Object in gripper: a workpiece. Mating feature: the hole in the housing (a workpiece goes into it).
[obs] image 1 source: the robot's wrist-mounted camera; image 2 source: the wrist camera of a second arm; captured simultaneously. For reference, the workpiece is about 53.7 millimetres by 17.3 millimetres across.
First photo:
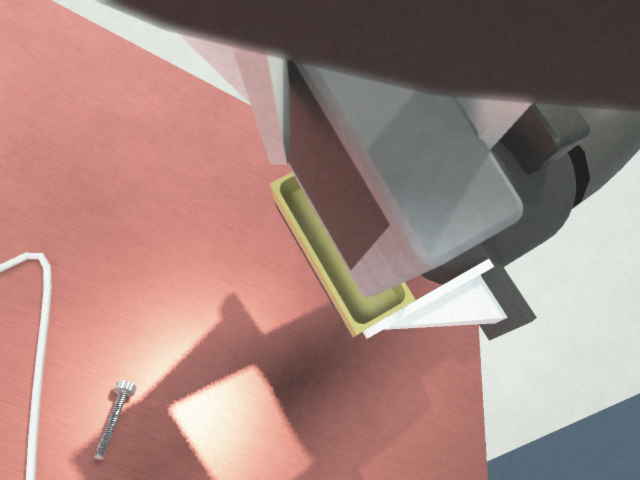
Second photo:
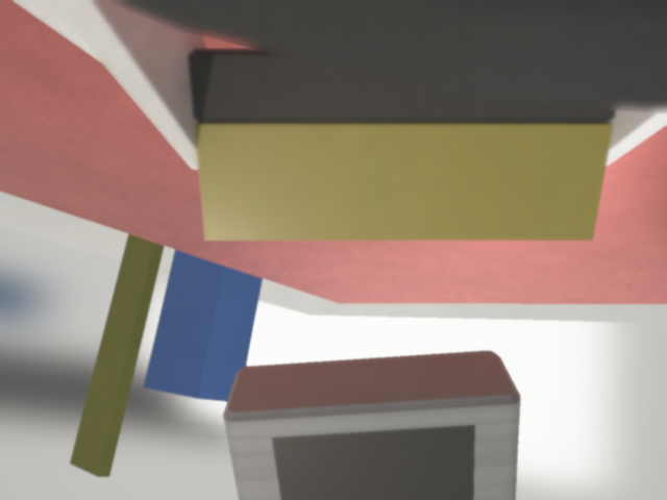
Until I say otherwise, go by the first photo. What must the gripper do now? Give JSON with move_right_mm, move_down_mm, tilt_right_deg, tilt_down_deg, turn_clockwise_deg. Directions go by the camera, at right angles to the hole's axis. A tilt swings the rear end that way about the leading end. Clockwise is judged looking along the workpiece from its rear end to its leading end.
{"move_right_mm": 0.8, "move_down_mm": 3.6, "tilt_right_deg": -2, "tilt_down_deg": -4, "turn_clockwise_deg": 0}
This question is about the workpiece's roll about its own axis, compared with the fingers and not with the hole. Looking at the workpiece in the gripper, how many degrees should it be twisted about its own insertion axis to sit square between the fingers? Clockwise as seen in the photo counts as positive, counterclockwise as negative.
29°
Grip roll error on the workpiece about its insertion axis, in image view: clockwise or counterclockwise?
counterclockwise
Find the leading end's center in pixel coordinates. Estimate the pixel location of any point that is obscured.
(343, 200)
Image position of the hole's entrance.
(341, 240)
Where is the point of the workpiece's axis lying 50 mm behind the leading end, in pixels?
(366, 131)
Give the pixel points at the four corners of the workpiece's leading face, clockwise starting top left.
(275, 135), (321, 111), (413, 268), (366, 295)
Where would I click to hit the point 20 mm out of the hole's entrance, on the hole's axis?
(344, 224)
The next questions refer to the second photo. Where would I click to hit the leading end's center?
(368, 379)
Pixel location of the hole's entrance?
(392, 218)
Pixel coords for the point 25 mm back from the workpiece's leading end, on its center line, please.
(375, 481)
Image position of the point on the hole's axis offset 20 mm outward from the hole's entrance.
(388, 322)
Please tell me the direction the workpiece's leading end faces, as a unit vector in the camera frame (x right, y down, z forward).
[-0.07, -0.93, -0.36]
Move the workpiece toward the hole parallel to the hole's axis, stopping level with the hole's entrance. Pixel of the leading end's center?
(372, 220)
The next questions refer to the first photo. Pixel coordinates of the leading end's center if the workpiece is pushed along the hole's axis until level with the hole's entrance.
(338, 230)
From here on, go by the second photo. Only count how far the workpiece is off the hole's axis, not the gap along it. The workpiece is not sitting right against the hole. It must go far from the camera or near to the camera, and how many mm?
Far from the camera, by 1 mm.
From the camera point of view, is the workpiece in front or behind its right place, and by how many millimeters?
In front, 1 mm
